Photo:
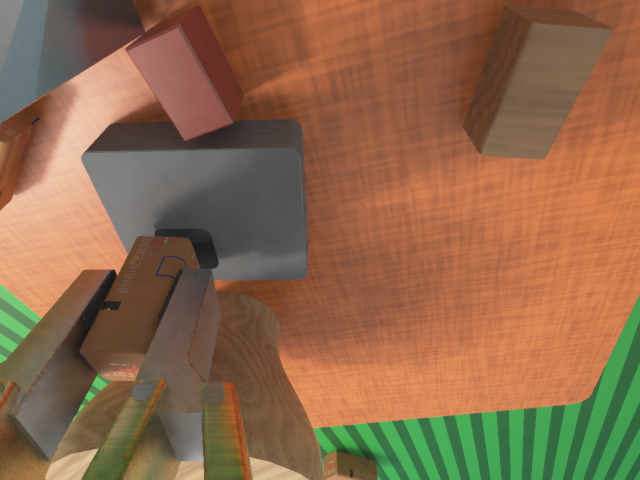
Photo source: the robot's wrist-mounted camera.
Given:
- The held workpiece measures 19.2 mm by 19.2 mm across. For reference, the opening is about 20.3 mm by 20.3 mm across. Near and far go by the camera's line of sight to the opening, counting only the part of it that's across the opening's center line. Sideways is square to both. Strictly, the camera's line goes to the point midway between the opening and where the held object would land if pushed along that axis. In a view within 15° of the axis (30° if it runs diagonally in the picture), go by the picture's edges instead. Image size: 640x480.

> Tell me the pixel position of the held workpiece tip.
[170, 254]
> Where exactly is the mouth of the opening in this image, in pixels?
[187, 249]
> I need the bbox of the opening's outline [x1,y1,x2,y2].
[151, 228, 220, 269]
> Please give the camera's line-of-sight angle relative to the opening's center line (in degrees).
46.5
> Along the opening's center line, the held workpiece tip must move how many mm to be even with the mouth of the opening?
4.5 mm
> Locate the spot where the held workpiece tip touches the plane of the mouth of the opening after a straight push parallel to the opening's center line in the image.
[173, 245]
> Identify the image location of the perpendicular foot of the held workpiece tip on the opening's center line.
[184, 258]
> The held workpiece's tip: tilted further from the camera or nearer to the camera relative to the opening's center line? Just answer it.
nearer
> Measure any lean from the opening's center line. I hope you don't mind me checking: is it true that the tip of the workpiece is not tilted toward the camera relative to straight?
No
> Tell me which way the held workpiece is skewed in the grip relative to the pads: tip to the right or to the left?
right
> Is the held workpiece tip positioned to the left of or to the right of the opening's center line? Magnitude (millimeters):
5.1 mm left
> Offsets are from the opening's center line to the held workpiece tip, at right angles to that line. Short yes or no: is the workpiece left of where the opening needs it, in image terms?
Yes
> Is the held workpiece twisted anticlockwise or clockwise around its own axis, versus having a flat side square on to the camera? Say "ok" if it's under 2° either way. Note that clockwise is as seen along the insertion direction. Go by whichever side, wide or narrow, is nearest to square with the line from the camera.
anticlockwise
